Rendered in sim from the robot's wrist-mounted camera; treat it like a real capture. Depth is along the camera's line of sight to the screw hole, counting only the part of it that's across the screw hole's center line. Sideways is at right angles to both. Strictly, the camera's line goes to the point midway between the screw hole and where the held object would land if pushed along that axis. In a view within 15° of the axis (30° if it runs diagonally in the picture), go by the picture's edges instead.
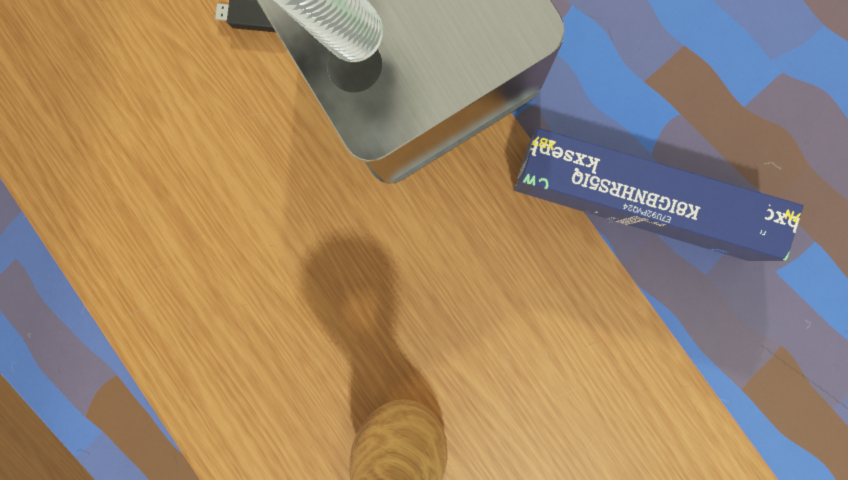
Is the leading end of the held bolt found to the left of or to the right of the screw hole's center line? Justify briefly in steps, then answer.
Leading end at [355, 33], screw hole at [354, 64]
Gap along the axis ≈ 23.8 mm
Pushed straight in, it lands at [366, 57]
Its miss has a component of 14.3 px to the right
Scale that way ≈ 2.67 px/mm
Offset = 14.3 / 2.67 = 5.4 mm
Answer: Right

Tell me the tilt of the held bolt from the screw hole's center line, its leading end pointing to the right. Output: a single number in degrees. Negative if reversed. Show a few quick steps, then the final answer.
Leading end at [355, 33]
20 mm back along its center line: [335, 11]
If it were straight, that would be at [344, 9]
The difference has a component of 9.3 px to the left
At about 3.31 px/mm, that's 9.3 / 3.31 = 2.8 mm
Its top leans asin(2.8 / 20) = 8° that way, so its leading end points to the right
Answer: 8
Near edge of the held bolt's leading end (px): [367, 57]
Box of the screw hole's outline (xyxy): [326, 36, 382, 92]
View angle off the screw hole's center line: 21 degrees
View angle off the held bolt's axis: 26 degrees
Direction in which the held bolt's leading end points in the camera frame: [0.21, -0.01, 0.98]
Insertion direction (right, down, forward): [0.07, 0.02, 1.00]
